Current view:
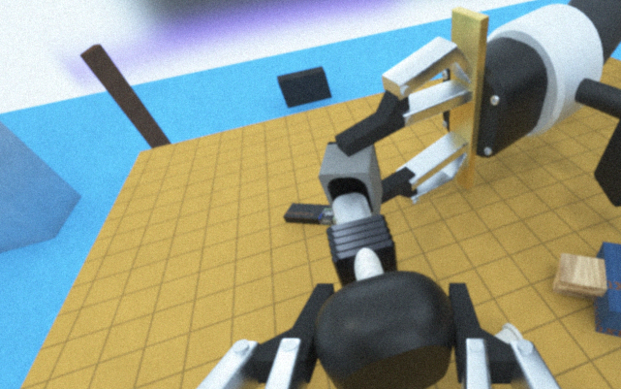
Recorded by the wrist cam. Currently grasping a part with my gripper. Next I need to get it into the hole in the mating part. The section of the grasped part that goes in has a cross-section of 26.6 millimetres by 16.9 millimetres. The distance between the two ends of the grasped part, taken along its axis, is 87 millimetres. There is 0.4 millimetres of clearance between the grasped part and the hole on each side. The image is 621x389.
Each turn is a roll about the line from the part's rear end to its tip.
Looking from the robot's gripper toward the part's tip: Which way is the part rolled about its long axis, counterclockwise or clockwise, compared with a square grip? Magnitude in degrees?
counterclockwise, 1°

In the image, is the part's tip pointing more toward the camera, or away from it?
away

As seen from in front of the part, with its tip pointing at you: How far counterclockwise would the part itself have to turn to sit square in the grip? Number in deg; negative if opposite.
1
